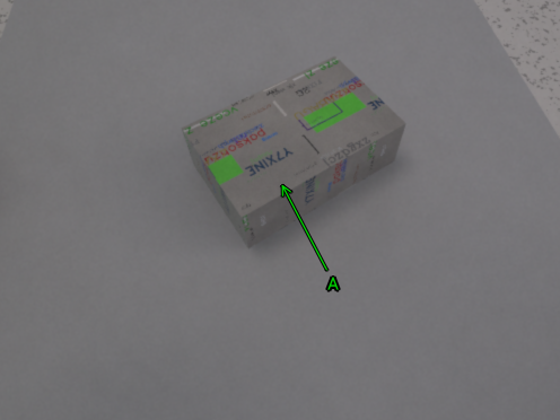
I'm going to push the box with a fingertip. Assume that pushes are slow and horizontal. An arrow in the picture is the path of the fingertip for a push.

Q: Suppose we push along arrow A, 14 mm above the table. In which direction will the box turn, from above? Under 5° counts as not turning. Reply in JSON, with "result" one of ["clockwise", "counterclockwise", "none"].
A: {"result": "clockwise"}

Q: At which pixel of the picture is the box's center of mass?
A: (294, 145)

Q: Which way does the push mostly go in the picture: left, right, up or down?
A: up

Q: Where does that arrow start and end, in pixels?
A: From (326, 269) to (282, 185)
